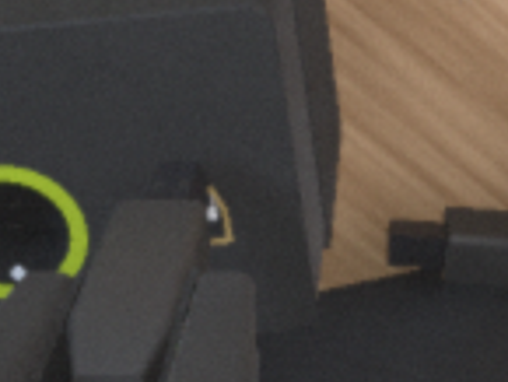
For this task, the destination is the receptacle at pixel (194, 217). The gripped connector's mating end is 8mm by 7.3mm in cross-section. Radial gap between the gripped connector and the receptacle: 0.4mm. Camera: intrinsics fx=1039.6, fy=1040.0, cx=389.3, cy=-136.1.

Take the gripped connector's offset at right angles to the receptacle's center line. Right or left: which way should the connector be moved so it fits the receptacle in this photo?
right
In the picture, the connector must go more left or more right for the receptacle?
More right
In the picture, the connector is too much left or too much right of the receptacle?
Too much left
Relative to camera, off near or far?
Near
